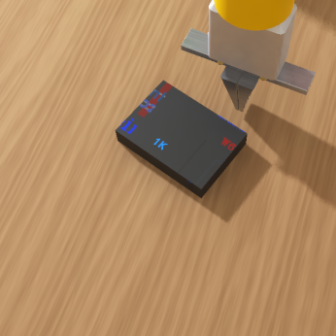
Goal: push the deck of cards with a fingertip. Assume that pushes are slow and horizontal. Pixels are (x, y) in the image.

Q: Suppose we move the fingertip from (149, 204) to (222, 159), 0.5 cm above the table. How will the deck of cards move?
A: It slides, and turns counterclockwise by about 45° (seen from above).

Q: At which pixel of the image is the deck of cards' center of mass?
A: (181, 137)
